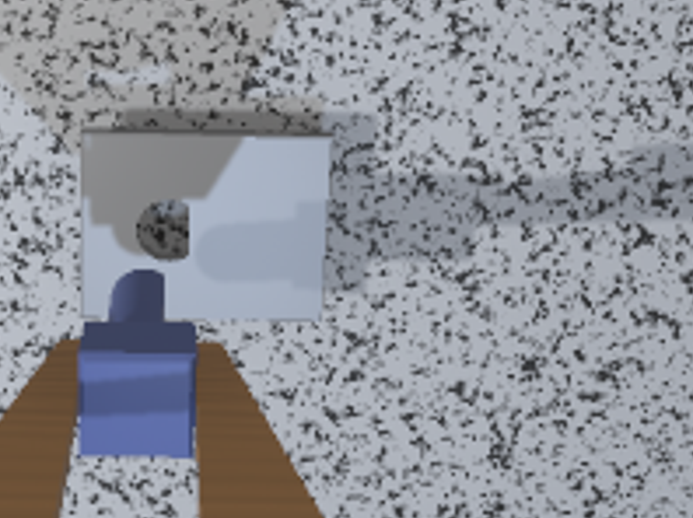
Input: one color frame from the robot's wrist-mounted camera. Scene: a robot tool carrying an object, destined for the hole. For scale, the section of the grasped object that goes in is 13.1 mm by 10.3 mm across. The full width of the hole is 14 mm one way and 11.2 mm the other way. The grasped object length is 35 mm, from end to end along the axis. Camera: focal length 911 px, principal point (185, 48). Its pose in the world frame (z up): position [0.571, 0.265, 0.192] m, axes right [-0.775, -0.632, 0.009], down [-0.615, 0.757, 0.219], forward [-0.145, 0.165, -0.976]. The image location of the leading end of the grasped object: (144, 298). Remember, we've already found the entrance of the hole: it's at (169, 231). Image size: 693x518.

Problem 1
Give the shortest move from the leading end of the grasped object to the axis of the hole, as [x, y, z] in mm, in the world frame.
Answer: [0.3, -7.6, 0.0]
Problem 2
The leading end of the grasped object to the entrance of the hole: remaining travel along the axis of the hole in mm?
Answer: 17.9 mm
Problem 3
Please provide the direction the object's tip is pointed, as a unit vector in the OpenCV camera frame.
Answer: [-0.01, -0.22, 0.98]
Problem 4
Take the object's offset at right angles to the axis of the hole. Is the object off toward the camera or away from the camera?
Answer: away from the camera
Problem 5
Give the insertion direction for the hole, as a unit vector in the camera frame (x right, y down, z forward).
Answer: [-0.01, -0.22, 0.98]
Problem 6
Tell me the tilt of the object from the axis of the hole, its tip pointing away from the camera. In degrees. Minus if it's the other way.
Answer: 0
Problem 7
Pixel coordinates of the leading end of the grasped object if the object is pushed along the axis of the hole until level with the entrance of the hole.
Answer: (147, 257)
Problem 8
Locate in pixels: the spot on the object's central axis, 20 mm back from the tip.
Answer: (140, 355)
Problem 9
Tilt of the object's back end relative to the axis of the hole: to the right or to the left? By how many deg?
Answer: 0°
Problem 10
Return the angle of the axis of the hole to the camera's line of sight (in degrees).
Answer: 24°
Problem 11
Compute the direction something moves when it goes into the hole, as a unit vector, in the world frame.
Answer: [0.00, 0.00, -1.00]
